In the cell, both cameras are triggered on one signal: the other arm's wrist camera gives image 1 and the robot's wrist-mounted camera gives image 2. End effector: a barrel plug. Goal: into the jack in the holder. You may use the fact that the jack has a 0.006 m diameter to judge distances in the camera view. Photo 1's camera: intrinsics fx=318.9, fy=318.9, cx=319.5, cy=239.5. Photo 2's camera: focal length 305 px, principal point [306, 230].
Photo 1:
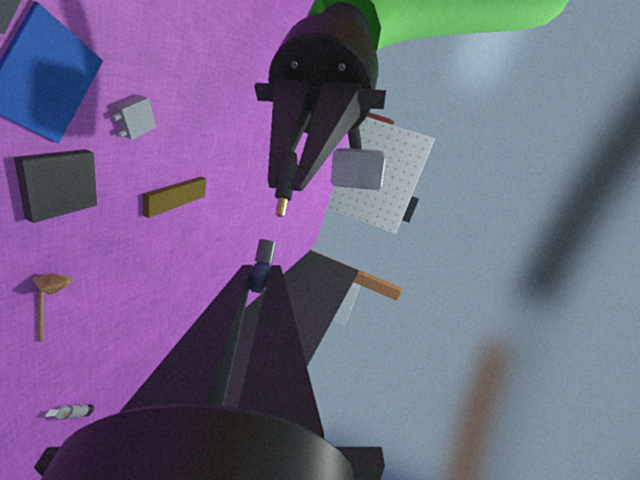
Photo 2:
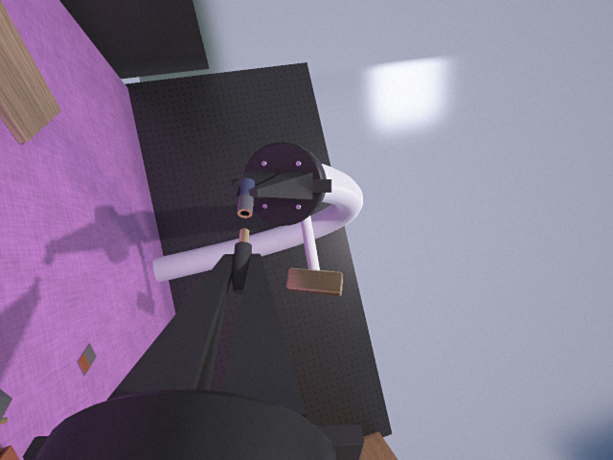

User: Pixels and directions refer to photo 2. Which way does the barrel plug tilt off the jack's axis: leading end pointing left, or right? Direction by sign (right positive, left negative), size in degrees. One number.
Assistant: -1
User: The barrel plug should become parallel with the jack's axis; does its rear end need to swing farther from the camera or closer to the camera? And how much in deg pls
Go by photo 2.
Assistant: 2 deg closer
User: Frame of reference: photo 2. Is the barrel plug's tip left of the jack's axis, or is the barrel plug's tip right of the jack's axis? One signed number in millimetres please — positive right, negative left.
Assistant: 0.9
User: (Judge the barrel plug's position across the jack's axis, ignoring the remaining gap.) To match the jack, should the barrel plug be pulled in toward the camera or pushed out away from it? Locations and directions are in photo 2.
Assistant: Pushed out
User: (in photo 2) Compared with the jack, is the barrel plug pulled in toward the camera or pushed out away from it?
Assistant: Pulled in
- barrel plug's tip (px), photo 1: [279, 216]
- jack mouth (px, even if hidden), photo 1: [267, 241]
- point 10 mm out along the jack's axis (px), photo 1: [271, 224]
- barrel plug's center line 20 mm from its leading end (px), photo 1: [285, 183]
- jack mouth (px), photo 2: [244, 213]
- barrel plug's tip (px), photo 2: [244, 229]
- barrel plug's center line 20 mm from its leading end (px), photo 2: [242, 259]
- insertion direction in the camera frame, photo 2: [-0.03, -0.83, 0.56]
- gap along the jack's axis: 16.5 mm
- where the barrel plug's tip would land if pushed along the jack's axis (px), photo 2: [246, 208]
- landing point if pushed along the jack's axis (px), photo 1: [273, 243]
